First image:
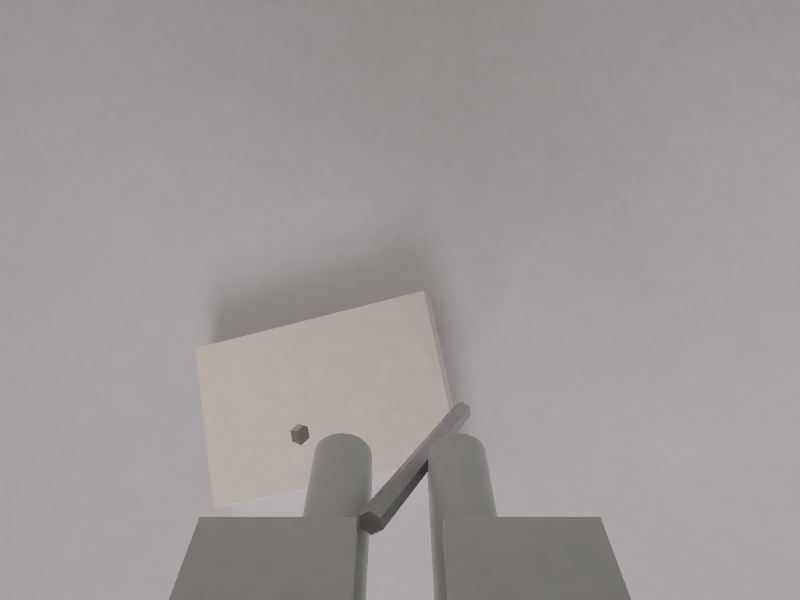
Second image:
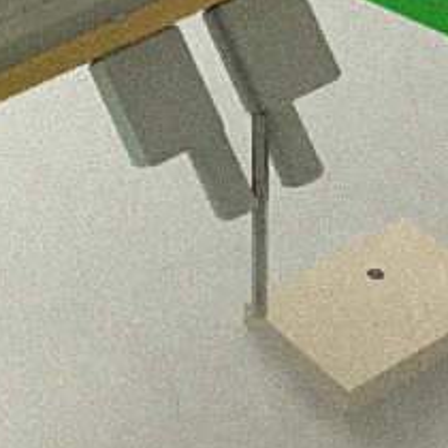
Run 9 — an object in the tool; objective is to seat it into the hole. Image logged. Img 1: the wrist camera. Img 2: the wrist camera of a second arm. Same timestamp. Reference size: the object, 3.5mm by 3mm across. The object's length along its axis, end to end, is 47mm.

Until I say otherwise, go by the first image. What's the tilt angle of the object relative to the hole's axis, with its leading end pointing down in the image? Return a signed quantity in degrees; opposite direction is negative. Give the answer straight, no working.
-19

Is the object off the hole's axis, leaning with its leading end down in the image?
No

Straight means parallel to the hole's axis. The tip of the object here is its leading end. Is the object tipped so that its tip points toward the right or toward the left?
Its tip points toward the right.

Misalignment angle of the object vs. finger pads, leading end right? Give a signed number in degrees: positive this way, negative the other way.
19

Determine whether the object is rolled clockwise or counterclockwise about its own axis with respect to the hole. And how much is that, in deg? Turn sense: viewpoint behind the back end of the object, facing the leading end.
13° clockwise

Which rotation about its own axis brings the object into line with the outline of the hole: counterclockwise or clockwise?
Counterclockwise

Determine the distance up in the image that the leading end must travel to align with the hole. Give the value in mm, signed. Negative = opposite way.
-4

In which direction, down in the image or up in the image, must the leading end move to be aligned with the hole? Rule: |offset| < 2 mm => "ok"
Down
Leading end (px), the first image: [462, 410]
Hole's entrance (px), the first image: [299, 434]
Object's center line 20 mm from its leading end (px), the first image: [432, 446]
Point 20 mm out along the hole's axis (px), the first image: [257, 431]
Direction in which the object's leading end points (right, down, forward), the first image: [0.33, -0.13, 0.94]
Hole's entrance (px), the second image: [375, 274]
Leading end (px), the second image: [260, 316]
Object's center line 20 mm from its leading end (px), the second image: [260, 231]
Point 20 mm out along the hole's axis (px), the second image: [385, 207]
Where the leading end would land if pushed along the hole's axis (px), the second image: [259, 327]
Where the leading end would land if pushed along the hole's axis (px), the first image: [464, 411]

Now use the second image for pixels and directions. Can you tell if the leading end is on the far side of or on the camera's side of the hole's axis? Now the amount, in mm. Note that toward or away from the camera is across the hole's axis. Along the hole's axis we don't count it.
23 mm to the camera's side

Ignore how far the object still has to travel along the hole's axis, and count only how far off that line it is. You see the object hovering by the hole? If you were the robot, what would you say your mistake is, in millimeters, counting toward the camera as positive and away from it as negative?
+23 mm

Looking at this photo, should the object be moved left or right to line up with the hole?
It should be moved right.

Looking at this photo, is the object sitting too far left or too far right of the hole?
It's sitting too far left.
